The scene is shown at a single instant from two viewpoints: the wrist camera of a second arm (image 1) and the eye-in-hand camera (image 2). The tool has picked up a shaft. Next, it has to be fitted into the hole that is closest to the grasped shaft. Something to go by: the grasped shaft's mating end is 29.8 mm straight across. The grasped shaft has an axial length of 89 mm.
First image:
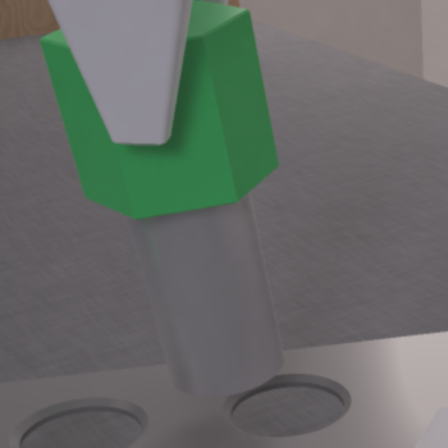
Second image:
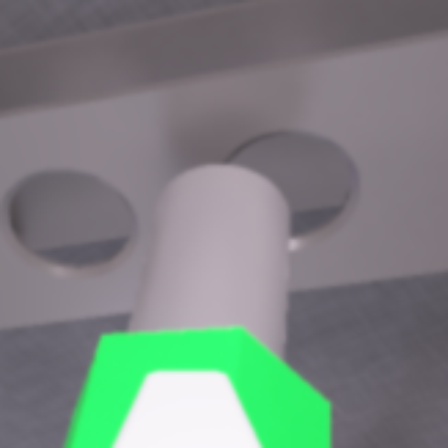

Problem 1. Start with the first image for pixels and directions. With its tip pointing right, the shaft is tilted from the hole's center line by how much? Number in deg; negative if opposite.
5

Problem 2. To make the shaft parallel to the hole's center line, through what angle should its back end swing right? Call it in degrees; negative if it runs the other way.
5

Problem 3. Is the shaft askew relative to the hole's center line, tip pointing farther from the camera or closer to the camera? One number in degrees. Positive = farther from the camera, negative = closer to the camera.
1

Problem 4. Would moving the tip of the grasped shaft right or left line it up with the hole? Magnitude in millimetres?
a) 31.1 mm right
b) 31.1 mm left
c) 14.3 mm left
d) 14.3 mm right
d

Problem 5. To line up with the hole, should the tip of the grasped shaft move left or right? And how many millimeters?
right, 14.3 mm
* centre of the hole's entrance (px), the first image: x=287, y=403
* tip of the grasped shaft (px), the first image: x=228, y=367
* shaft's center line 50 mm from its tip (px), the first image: x=185, y=187
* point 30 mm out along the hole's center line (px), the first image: x=276, y=302
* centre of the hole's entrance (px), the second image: x=286, y=194
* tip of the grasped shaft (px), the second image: x=222, y=219
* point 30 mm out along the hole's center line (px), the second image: x=294, y=280
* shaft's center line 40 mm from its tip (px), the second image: x=203, y=356
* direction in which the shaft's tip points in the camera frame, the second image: [0.12, -0.69, 0.71]
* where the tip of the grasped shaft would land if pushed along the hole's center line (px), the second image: x=223, y=190
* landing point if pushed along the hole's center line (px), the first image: x=232, y=403
